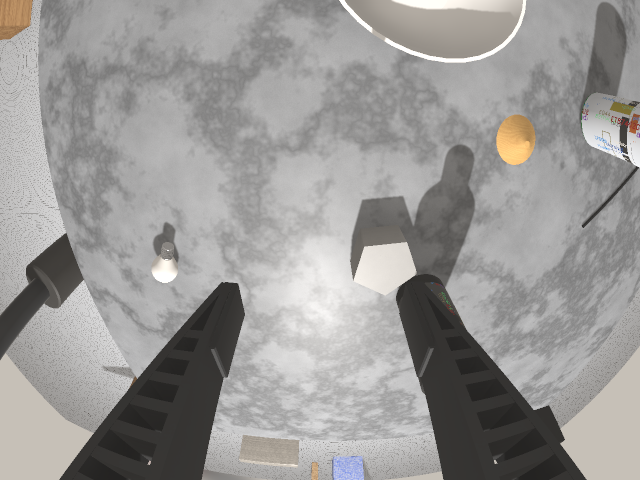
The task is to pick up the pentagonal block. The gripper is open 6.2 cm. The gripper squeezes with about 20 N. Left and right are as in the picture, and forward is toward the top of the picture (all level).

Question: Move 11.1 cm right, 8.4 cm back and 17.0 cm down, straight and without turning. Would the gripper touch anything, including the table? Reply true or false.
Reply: true

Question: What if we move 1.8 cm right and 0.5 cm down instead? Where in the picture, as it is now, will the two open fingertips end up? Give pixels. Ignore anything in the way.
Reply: (289, 291) and (440, 288)

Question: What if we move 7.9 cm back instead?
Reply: (267, 399) and (375, 399)

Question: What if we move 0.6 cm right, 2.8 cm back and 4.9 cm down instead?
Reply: (277, 280) and (384, 279)

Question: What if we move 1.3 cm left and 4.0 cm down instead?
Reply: (235, 246) and (357, 245)

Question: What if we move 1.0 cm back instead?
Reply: (246, 317) and (397, 316)

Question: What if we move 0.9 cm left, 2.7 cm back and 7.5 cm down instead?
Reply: (259, 254) and (354, 253)

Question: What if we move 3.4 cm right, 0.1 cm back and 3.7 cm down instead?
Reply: (327, 251) and (446, 250)

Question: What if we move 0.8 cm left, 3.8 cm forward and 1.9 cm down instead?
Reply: (221, 189) and (384, 187)
